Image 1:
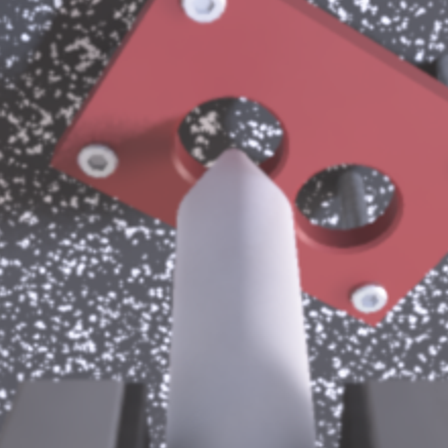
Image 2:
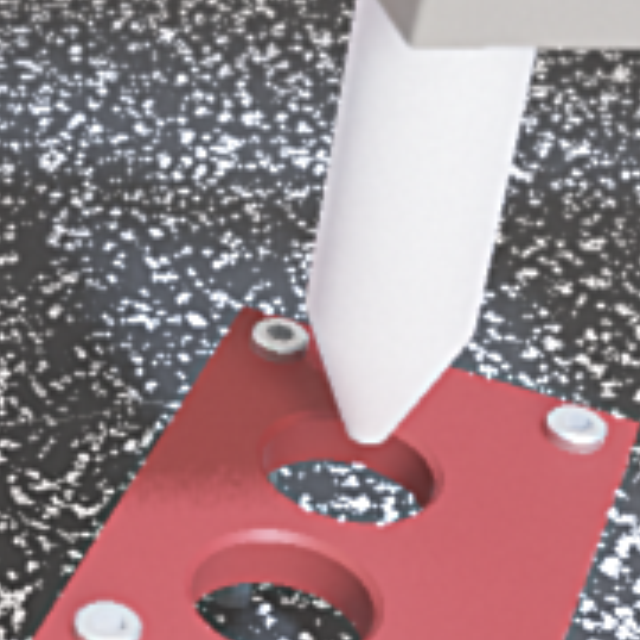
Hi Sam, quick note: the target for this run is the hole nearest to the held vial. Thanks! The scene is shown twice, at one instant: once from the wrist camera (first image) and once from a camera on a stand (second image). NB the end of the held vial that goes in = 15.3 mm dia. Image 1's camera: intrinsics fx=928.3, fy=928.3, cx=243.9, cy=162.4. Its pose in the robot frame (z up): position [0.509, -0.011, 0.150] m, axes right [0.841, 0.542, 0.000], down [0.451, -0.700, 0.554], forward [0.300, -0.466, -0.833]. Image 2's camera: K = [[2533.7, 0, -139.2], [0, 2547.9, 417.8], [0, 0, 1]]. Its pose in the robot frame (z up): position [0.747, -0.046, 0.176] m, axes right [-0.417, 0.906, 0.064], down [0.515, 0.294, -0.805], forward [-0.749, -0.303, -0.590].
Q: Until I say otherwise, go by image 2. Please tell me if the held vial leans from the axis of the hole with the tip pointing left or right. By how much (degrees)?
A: 1° right
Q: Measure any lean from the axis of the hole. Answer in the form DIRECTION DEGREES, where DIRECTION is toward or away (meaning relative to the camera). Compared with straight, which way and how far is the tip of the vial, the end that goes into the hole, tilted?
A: away 2
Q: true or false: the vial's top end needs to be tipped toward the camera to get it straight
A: false
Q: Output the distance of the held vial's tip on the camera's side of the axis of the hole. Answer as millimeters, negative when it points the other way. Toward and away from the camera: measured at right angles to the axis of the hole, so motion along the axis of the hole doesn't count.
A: +0.3
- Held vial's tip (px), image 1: [233, 159]
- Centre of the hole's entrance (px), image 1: [229, 147]
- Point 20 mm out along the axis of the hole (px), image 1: [227, 229]
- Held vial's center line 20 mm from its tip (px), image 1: [235, 250]
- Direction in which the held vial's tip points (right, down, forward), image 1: [-0.03, -0.58, 0.81]
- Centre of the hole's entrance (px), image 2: [350, 464]
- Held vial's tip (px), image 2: [366, 431]
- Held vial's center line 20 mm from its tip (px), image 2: [401, 255]
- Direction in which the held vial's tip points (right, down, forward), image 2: [-0.03, 0.79, 0.61]
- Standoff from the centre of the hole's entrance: 4.4 mm
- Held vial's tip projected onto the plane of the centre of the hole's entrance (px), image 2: [358, 467]
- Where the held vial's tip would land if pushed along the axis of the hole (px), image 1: [233, 143]
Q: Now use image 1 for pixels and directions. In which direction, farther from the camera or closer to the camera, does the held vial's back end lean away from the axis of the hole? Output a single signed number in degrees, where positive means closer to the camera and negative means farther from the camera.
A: -2
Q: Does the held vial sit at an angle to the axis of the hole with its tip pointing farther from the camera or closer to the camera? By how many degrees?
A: 2° closer
